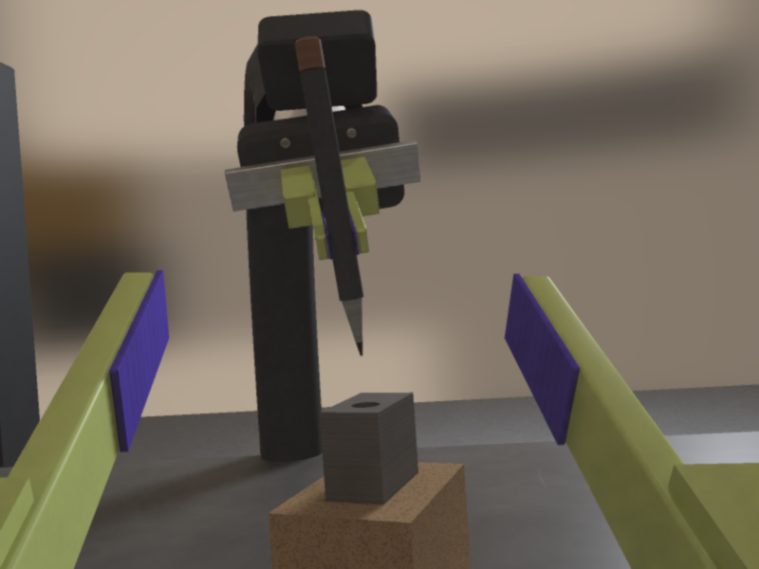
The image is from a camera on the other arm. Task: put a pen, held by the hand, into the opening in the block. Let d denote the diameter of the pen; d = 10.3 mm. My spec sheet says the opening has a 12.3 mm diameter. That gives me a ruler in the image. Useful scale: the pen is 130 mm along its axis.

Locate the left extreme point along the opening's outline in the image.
(350, 405)
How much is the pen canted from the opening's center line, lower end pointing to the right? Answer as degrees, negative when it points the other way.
5.8
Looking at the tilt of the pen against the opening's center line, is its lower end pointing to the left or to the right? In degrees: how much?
5.8° right
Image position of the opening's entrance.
(365, 404)
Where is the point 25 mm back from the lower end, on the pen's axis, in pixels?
(351, 297)
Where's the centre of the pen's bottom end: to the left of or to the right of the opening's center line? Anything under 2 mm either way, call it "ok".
ok
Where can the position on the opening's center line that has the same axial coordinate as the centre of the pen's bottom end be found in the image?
(362, 355)
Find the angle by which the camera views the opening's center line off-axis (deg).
79.6
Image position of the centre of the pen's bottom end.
(361, 355)
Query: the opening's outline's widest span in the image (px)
29
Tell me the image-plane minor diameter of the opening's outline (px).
5
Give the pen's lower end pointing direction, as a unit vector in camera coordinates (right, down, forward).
[0.16, 0.98, 0.12]
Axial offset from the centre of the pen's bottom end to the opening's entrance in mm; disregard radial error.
20.7 mm
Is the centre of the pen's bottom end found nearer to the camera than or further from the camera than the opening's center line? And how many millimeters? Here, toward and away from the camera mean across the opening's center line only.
Can't tell exactly from this view: probably between 7.0 mm nearer and 4.0 mm further. I'd look again from closer, or from another side.
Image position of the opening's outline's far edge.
(365, 402)
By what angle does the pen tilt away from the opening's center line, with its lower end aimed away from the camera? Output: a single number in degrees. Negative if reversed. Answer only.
5.8
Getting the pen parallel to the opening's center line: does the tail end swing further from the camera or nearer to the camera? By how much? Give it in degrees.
5.8° further
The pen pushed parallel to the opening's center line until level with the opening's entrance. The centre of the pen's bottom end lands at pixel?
(364, 405)
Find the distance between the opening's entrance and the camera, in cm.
30.1 cm
